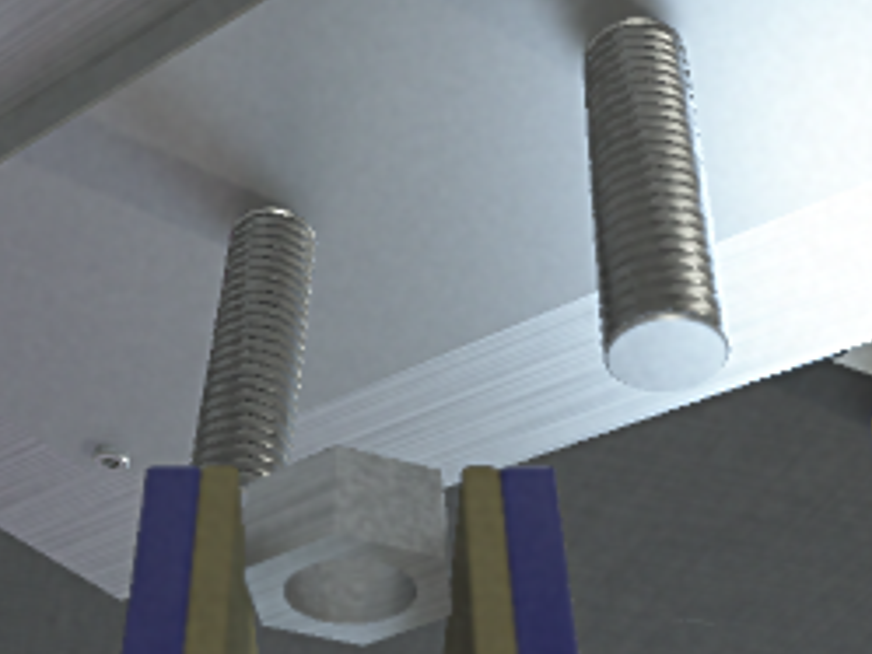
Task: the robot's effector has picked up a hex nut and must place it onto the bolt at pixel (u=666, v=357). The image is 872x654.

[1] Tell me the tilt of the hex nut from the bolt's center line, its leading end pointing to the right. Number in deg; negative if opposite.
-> -3.7
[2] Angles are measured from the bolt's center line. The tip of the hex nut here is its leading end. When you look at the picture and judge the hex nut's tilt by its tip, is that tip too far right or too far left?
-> The tip is too far left.
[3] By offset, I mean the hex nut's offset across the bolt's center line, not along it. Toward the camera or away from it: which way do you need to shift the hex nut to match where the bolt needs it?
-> Toward
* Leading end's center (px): [350, 503]
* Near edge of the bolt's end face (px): [672, 317]
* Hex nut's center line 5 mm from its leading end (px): [350, 568]
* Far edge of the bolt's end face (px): [661, 394]
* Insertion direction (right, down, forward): [0.07, -0.76, 0.64]
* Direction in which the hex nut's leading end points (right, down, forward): [0.00, -0.77, 0.64]
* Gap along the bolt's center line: 4 mm
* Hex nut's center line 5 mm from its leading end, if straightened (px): [345, 568]
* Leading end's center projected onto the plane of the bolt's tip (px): [354, 449]
